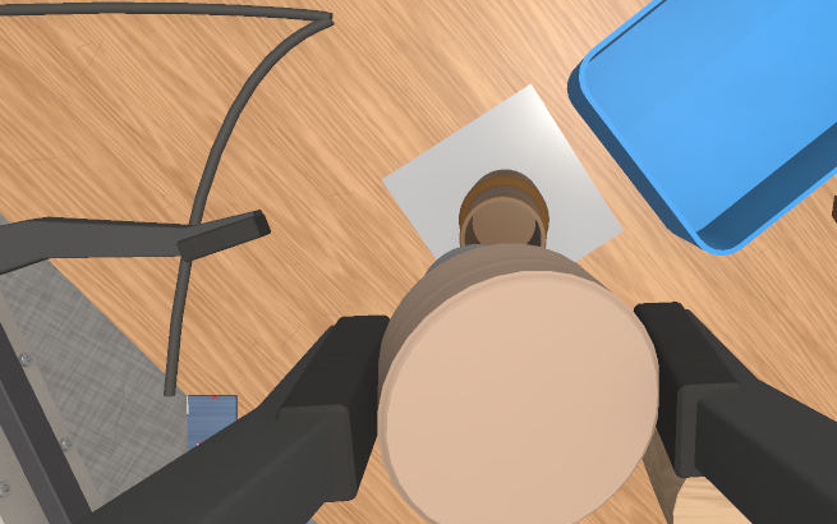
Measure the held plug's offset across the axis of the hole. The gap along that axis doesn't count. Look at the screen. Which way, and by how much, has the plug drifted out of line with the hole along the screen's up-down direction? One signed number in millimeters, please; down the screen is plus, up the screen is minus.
-2 mm
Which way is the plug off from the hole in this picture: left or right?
left
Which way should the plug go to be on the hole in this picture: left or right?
right
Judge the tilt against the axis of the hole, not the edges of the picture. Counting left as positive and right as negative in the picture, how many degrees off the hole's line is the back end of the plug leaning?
-11.3°
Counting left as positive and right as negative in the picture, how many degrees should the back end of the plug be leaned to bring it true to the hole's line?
11.3°
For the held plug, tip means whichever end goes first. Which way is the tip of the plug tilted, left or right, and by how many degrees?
Left, 11.3 degrees
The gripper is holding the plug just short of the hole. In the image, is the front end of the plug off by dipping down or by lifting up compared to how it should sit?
up
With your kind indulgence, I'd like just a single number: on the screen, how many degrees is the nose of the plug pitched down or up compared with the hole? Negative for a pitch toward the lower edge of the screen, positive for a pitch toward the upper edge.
+3.7°
